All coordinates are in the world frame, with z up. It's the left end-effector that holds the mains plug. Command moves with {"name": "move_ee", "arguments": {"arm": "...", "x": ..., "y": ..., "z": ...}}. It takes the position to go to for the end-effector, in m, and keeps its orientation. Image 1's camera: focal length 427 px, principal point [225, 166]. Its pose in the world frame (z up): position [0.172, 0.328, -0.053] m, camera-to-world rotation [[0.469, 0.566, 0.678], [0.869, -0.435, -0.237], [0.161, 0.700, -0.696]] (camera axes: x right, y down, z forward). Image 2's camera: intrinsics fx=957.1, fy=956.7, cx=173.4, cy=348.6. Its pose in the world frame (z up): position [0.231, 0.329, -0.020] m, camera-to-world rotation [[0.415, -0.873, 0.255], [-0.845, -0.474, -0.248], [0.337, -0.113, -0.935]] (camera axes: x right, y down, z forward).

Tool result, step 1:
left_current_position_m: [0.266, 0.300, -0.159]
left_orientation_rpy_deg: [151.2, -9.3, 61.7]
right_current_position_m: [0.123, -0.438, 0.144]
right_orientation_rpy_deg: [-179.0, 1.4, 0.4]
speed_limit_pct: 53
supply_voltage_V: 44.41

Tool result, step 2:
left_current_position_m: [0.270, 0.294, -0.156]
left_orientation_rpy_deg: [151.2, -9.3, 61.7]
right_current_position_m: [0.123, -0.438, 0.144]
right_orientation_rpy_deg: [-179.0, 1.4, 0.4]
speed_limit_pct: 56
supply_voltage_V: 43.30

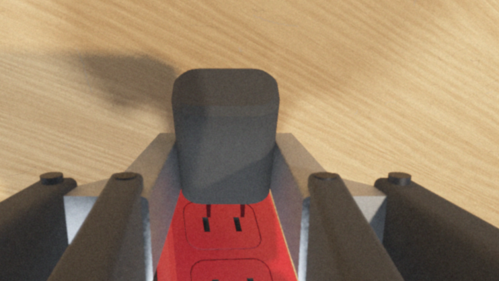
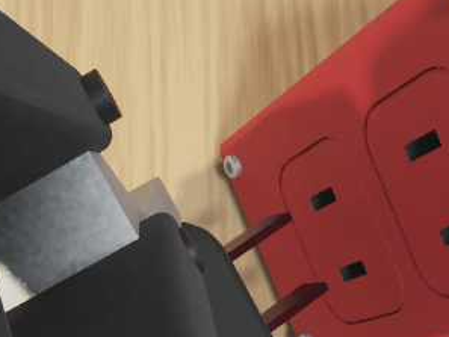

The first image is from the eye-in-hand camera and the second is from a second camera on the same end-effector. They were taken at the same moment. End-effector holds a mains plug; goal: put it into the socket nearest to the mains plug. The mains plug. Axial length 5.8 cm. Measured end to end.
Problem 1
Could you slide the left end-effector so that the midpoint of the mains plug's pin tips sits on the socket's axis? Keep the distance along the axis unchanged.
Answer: {"name": "move_ee", "arguments": {"arm": "left", "x": 0.270, "y": 0.294, "z": -0.156}}
